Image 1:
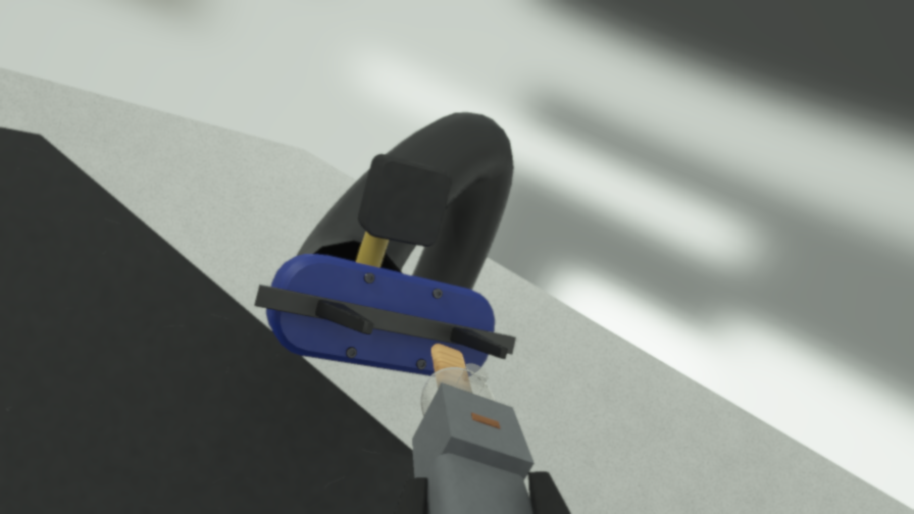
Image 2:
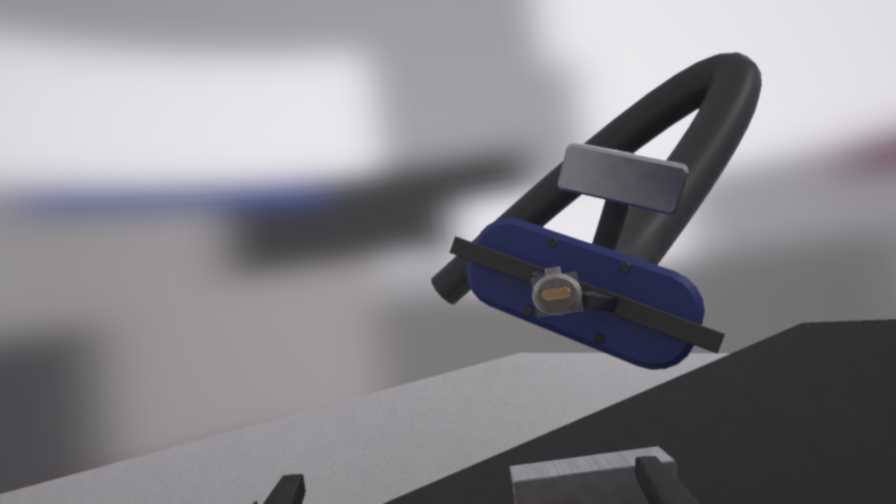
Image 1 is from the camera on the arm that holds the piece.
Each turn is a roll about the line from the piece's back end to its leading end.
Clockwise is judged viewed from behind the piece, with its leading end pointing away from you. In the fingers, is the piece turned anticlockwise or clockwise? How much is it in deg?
clockwise, 29 degrees
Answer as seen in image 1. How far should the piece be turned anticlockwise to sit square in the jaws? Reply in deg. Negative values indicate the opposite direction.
+29
